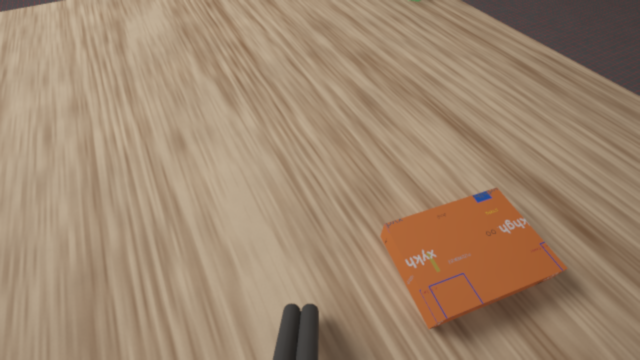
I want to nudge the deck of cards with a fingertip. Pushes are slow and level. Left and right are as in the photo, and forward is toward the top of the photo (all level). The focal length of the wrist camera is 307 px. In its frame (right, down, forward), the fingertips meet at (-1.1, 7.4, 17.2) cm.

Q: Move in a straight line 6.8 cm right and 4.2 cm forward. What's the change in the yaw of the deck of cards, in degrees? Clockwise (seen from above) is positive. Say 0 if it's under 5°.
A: 12

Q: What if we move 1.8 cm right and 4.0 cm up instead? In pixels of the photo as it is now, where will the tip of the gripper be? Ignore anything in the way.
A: (335, 289)

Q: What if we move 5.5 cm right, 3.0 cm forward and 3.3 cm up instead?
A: (402, 237)

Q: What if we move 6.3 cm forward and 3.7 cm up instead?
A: (302, 183)
